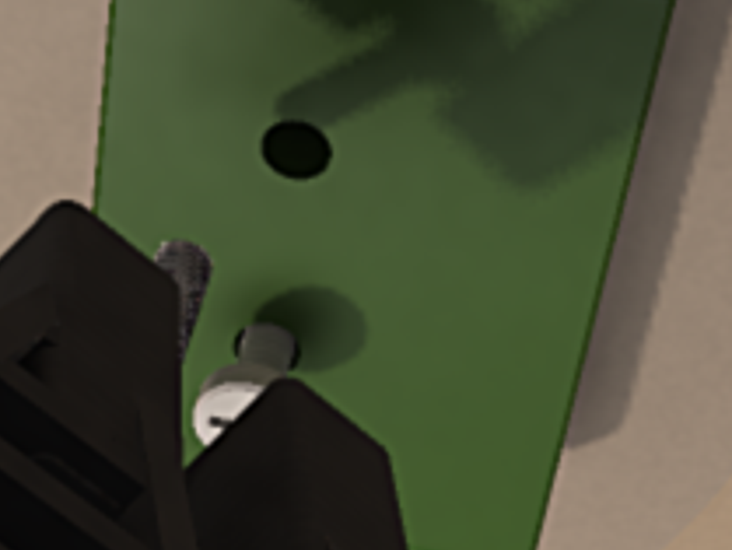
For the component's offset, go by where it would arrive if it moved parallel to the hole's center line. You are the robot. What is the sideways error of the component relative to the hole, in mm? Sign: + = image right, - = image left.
-3.6 mm
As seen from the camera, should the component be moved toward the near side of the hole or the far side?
near
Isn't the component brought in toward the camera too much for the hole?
No
